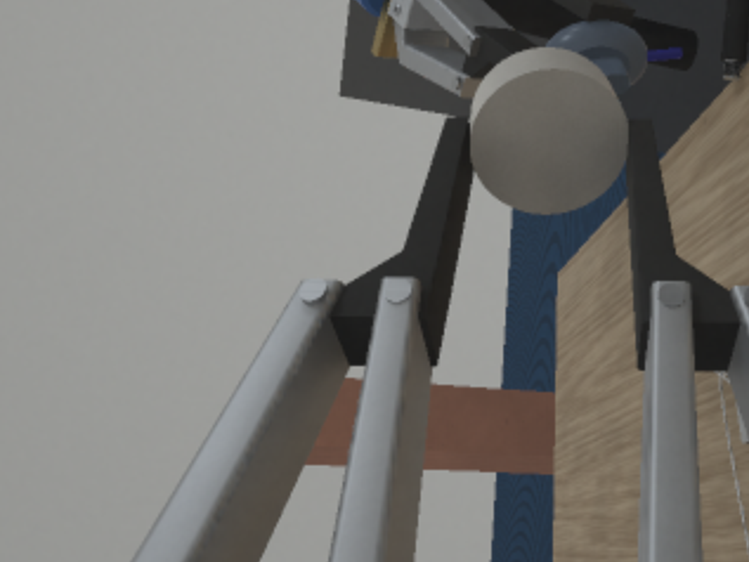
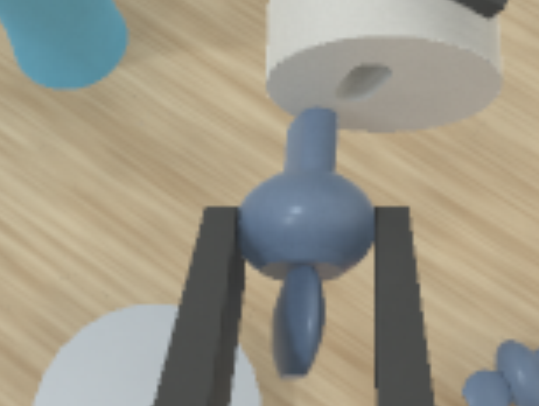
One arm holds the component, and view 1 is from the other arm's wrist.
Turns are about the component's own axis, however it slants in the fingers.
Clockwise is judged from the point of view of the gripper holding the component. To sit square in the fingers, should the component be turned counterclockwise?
Yes
